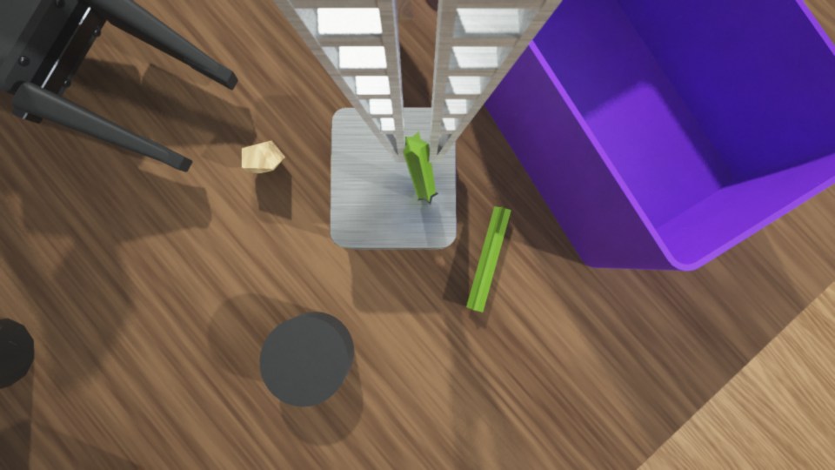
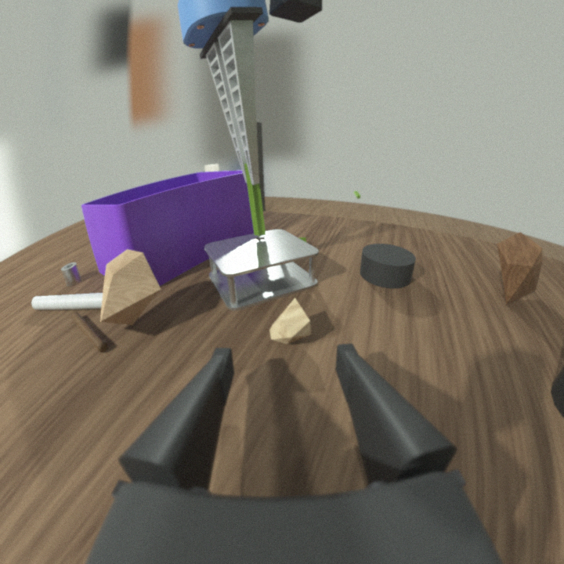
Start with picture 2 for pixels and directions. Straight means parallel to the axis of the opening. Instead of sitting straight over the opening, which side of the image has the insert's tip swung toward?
Right
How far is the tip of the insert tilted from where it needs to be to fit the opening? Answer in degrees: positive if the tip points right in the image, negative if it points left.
+4°
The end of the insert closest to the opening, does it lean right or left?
It leans right.
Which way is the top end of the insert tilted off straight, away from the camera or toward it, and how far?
Toward the camera, 7 degrees
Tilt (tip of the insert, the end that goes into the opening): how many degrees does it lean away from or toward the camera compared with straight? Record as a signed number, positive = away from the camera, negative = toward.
7°
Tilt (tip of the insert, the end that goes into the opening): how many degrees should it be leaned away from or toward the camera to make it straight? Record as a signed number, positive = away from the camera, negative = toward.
-7°
